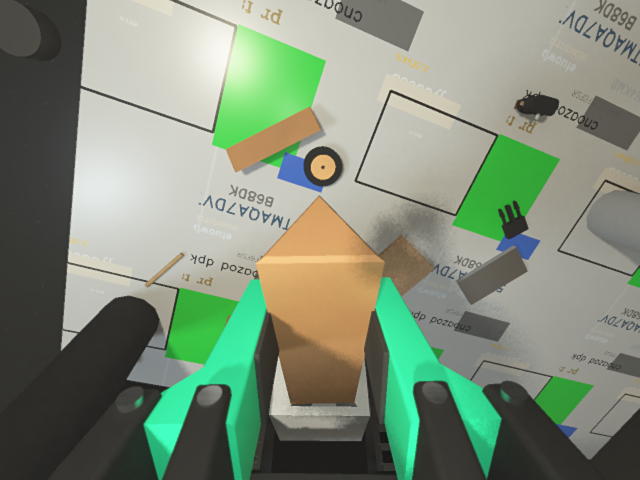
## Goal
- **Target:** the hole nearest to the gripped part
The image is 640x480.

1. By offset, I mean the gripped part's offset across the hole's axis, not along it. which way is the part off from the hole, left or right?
left

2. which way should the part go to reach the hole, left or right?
right

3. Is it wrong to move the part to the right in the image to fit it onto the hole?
No
